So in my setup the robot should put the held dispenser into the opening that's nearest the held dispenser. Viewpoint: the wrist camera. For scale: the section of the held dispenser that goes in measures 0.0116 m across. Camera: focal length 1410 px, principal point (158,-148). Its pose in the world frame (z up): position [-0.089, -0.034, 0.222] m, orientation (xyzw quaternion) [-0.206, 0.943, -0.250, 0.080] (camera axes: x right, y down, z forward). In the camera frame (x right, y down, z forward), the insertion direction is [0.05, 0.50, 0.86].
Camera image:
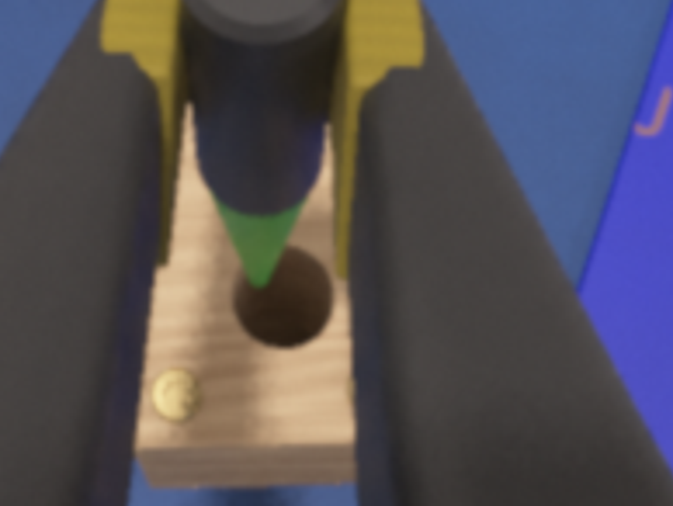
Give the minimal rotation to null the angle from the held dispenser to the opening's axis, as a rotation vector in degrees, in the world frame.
[-2, -1, 0]

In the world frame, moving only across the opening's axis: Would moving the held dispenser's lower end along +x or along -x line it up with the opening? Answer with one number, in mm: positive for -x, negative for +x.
+3

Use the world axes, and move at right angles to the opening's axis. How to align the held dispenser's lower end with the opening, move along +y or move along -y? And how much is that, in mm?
1 mm -y

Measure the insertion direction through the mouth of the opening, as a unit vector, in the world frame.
[0.00, 0.00, -1.00]

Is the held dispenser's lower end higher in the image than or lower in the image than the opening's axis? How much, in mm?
0 mm

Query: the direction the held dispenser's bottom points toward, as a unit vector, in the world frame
[-0.02, 0.03, -1.00]

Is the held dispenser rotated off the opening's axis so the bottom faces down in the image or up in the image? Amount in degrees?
2° down

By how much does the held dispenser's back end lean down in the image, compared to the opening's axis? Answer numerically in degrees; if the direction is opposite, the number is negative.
-2

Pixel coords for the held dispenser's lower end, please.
(258,276)

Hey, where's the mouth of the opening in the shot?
(283,296)

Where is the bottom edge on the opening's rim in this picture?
(285,350)

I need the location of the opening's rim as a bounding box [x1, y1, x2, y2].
[231, 244, 335, 349]

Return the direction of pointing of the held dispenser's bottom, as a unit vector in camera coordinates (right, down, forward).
[0.06, 0.53, 0.84]

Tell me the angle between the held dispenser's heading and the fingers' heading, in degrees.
58

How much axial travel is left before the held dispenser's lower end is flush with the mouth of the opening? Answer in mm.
Can't tell exactly when looking along the axis: roughly 0 to 17 mm. A look from the side would help.

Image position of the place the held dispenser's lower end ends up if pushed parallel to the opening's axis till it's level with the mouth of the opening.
(257,294)

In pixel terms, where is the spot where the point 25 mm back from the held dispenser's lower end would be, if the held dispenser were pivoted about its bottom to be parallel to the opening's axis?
(261,216)
